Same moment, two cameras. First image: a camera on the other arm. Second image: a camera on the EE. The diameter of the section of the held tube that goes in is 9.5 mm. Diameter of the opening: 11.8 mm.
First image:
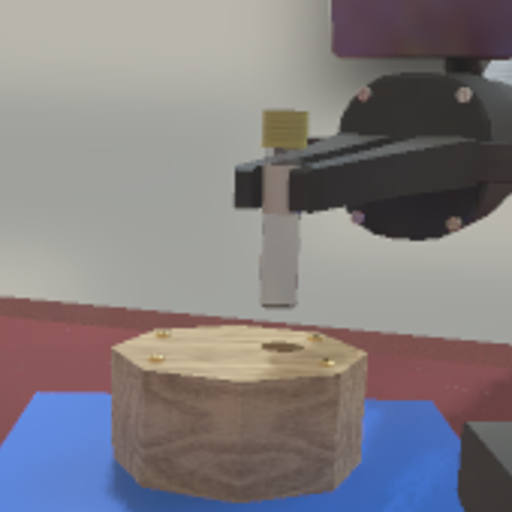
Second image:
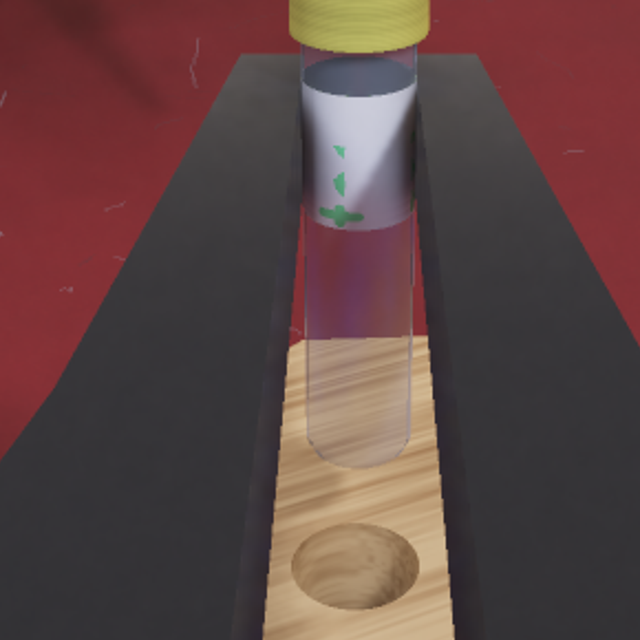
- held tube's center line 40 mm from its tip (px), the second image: (358, 24)
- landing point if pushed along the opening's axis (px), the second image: (358, 541)
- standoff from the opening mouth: 11 mm
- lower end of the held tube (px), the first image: (278, 306)
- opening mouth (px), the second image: (355, 564)
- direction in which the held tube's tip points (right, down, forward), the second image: [0.00, 0.94, 0.33]
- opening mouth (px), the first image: (282, 347)

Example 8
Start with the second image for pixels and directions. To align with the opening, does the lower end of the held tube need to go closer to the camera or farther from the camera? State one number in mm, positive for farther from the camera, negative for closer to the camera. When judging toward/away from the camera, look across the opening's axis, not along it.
-3

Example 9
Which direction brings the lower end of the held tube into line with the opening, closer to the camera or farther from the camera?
closer
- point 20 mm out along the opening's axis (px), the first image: (285, 270)
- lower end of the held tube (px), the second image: (358, 440)
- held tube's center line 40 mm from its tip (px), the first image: (284, 145)
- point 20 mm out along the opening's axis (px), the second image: (355, 376)
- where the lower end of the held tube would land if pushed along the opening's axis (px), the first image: (276, 349)

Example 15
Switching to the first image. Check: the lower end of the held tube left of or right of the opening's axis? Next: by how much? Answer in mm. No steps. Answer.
left, 1 mm

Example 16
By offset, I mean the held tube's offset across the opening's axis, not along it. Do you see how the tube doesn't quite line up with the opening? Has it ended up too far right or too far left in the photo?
It's ended up too far left.
